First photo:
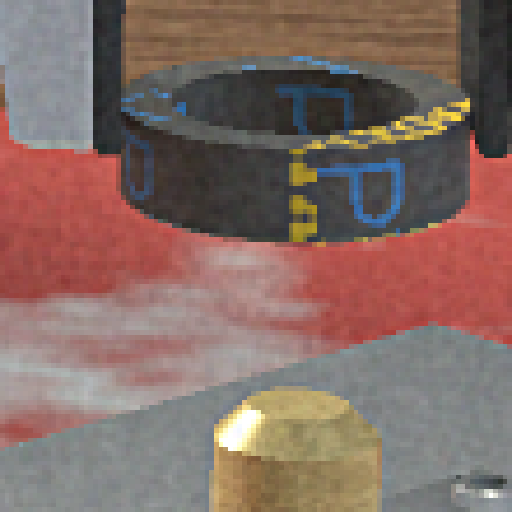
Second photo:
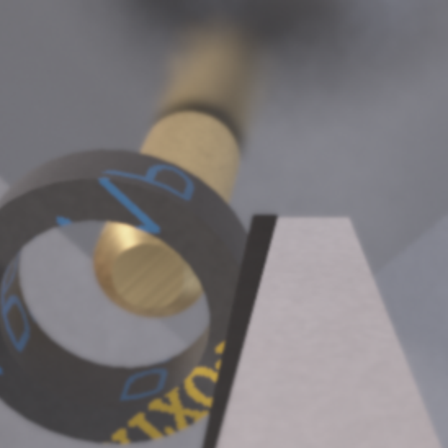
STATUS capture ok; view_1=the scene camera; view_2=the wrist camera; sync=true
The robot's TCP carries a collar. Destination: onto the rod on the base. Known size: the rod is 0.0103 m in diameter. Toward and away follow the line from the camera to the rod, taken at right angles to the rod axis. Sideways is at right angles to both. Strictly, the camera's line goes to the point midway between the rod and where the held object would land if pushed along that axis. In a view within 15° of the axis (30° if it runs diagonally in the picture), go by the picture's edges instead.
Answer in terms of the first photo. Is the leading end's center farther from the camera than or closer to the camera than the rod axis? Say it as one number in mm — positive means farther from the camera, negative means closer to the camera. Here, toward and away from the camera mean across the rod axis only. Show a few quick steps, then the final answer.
The first photo: leading end at x=293, y=195, rod at x=296, y=404
The second photo: leading end at x=119, y=279, rod at x=147, y=276
Let g be the gap along the axis, d the offset away from the first photo's camera, and s the offset to the right in the first photo
s ≈ -0.3 mm
In the first photo it looks 13.1 mm out along the axis: 0.95 g + 0.31 d = 13.1
In the second photo it looks 1.0 mm out along the axis: 0.47 g - 0.85 d - 0.26 s = 1.0
Solving: g = 12.0 mm, d = 5.5 mm
Answer: +5.5
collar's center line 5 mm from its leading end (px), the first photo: x=293, y=119
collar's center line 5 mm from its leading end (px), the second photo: x=107, y=309
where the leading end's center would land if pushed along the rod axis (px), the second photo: x=145, y=217
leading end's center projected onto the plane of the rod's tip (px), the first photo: x=292, y=376
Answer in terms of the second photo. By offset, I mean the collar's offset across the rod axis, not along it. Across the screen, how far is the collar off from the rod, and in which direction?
2.0 mm to the left
